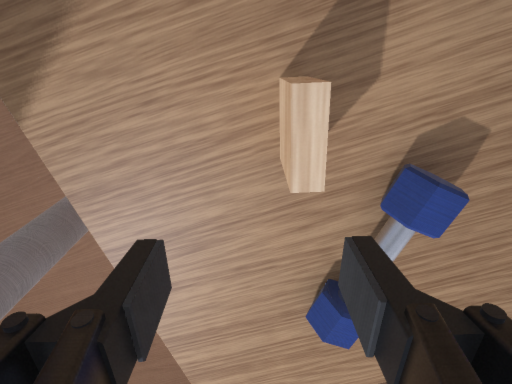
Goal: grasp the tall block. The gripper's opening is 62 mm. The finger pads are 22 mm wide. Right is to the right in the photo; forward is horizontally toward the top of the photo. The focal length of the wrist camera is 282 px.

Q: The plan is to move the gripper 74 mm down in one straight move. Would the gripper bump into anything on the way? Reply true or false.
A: false

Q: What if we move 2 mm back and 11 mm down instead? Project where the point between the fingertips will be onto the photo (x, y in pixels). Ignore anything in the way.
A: [254, 249]

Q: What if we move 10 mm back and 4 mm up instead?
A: [255, 292]
